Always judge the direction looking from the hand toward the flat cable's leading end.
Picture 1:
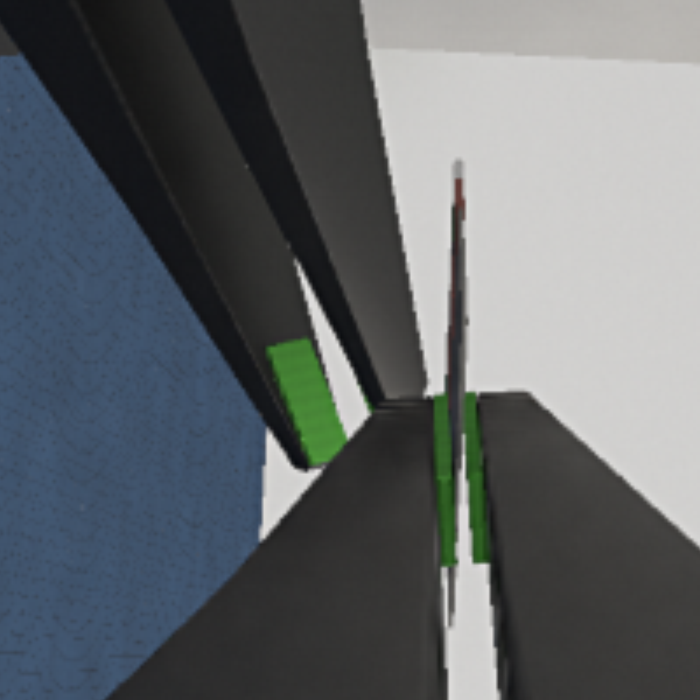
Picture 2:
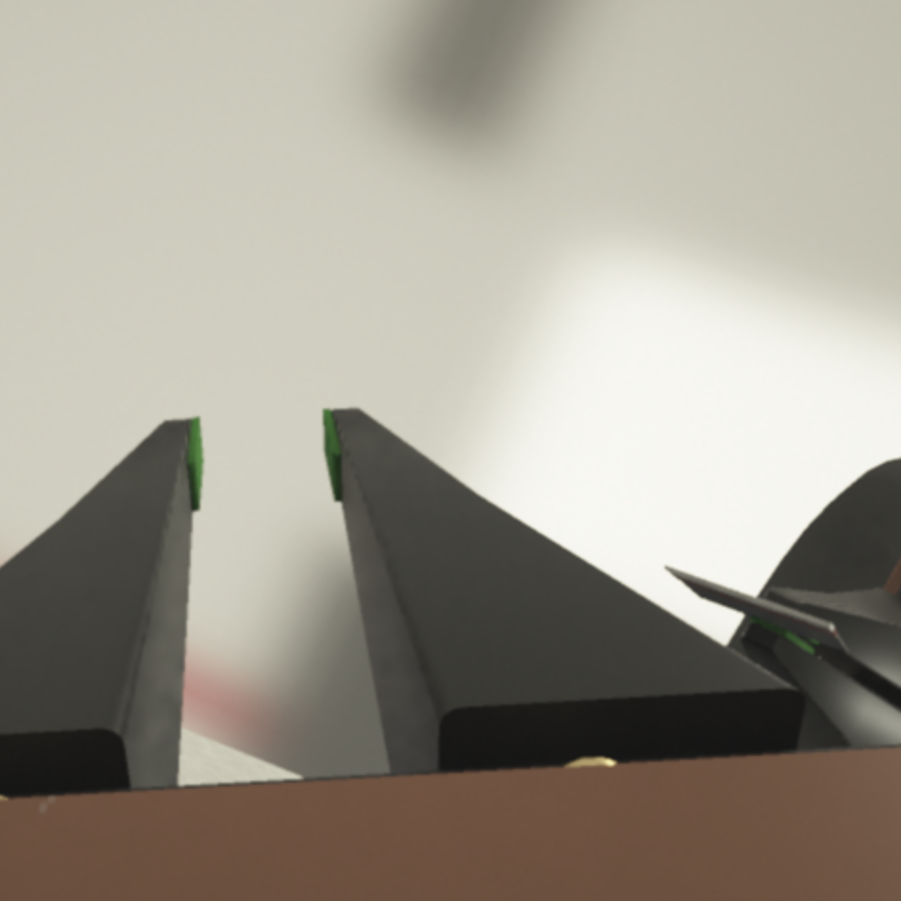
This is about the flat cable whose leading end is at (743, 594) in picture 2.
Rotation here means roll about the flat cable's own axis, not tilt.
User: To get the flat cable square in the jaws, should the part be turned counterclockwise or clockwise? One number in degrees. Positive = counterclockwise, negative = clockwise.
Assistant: 5
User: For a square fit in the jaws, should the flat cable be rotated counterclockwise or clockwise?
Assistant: counterclockwise
